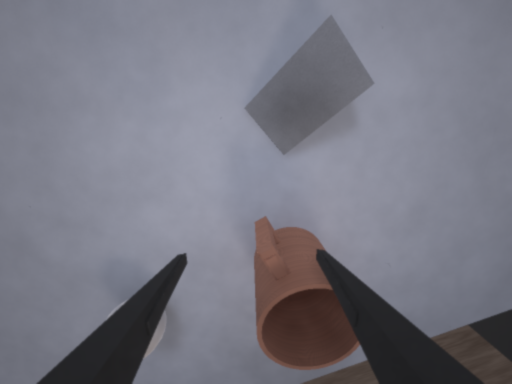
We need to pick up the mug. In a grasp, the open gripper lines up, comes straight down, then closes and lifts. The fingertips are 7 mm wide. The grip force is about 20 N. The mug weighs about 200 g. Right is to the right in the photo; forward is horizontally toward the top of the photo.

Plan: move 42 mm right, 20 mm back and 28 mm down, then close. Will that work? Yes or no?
Yes

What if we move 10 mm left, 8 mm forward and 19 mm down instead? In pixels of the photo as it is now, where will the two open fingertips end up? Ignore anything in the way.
(179, 231) and (293, 228)

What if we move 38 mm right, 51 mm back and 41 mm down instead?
(250, 278) and (336, 275)

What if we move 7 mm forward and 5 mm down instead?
(188, 243) and (314, 240)

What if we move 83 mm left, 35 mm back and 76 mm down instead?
(133, 243) and (209, 241)

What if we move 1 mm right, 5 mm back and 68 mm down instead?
(211, 219) and (293, 217)

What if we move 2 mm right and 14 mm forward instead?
(188, 237) and (321, 233)

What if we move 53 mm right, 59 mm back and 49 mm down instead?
(266, 279) and (347, 276)

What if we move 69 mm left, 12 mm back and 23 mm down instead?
(103, 254) and (212, 251)
